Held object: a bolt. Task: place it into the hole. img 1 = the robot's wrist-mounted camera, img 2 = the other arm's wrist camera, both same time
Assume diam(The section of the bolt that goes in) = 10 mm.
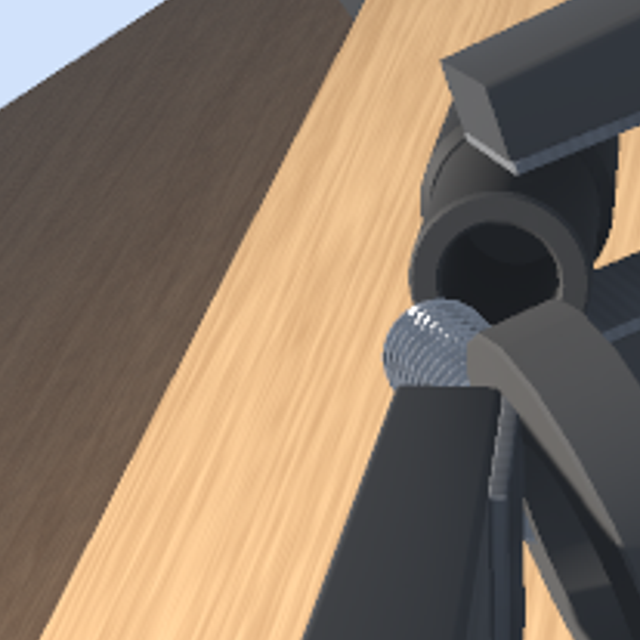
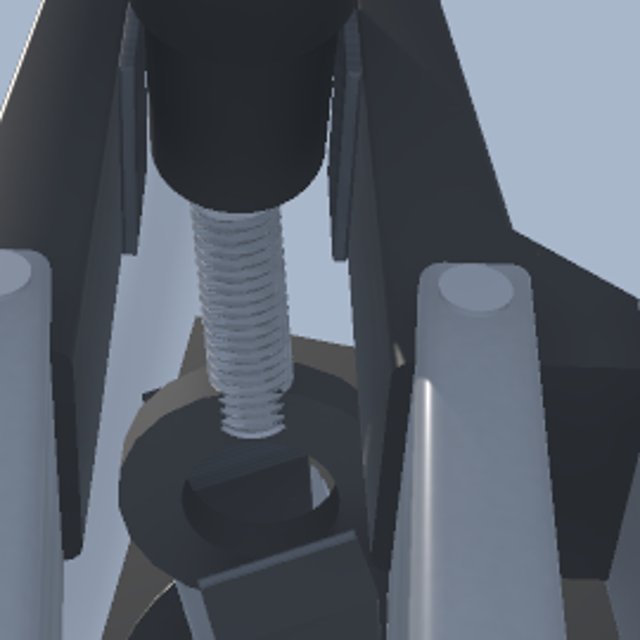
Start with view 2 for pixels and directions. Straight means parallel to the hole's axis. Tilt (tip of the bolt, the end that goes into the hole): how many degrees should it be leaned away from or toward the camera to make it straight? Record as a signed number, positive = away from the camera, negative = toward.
-22°

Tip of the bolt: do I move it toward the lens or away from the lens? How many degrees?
Toward the lens, 22°

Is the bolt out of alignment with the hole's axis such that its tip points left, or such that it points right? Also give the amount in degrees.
left, 6°

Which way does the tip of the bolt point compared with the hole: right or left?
Left

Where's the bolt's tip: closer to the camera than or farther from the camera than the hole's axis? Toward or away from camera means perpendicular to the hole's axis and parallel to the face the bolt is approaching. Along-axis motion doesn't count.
farther
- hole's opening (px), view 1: [499, 282]
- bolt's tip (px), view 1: [435, 351]
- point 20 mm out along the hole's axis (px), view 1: [481, 362]
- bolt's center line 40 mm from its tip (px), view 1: [603, 535]
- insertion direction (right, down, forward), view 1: [0.04, -0.49, 0.87]
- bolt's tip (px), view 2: [233, 191]
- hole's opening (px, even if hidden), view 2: [237, 143]
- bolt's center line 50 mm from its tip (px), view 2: [265, 530]
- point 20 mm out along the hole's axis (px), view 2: [234, 254]
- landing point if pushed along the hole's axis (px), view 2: [235, 105]
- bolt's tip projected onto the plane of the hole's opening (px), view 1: [451, 294]

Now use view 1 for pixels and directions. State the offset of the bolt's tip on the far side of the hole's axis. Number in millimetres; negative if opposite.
2.3

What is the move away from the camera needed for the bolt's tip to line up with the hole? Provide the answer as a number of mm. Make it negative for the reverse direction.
-2.3
